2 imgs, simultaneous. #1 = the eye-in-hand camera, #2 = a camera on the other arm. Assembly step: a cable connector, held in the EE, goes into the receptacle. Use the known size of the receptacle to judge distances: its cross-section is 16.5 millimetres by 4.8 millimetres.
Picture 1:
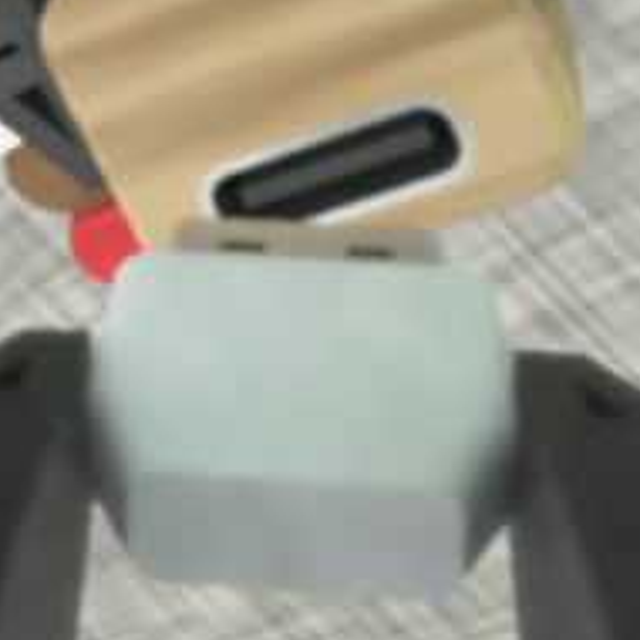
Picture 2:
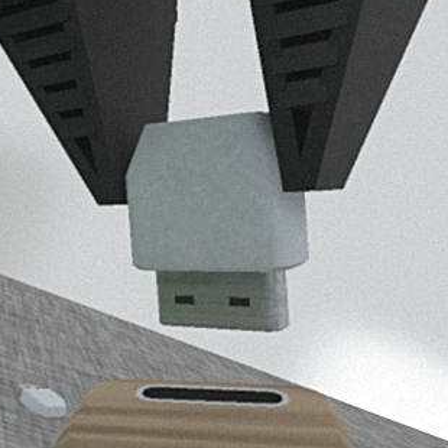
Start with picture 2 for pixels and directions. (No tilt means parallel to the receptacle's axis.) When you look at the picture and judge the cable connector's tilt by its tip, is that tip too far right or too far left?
The tip is too far right.

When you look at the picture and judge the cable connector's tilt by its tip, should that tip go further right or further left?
The tip should go further left.

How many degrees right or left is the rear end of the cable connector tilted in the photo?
4.3° left.

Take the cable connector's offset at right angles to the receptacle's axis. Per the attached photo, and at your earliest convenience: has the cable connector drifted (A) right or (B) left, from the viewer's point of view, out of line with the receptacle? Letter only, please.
A

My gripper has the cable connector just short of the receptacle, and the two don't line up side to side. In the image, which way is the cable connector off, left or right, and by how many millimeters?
Right, 1.2 mm
